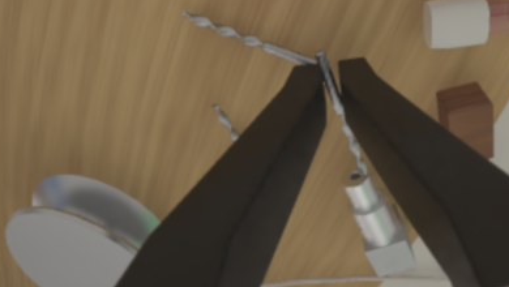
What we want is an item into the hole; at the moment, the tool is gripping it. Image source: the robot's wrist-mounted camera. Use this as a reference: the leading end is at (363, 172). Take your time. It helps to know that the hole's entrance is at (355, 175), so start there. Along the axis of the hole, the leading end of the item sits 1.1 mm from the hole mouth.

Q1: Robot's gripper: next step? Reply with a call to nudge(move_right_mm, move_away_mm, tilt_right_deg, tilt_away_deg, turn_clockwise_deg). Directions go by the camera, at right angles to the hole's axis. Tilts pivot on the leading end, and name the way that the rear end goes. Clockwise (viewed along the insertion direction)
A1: nudge(-3.5, 1.4, -2, 2, 0)
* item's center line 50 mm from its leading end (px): (322, 62)
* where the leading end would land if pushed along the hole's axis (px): (364, 174)
